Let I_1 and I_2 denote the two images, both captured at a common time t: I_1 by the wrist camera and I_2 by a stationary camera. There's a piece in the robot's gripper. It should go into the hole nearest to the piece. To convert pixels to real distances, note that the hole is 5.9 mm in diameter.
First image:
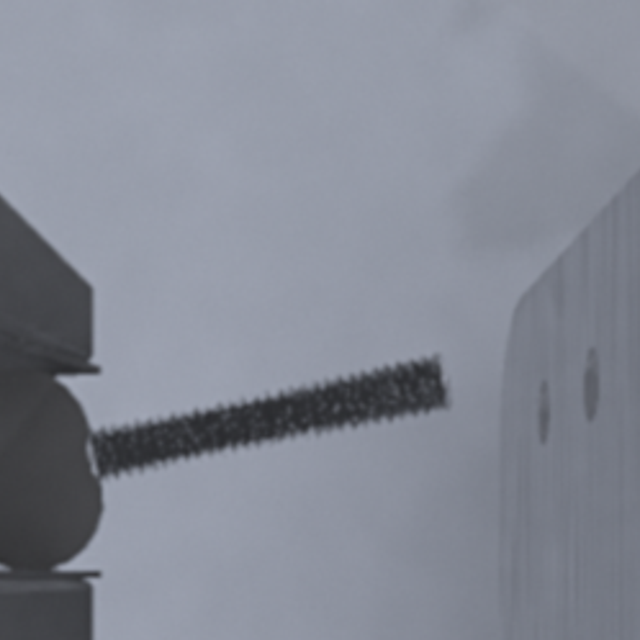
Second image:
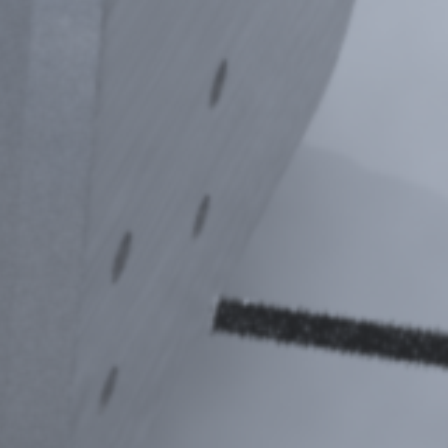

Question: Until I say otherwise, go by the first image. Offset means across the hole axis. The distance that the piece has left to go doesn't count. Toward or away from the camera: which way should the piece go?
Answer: Toward the camera

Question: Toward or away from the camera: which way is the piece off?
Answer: Away from the camera

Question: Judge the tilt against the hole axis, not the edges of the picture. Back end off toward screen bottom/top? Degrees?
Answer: Toward screen bottom, 11°

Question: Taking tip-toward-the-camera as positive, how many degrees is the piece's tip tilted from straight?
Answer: -2 degrees
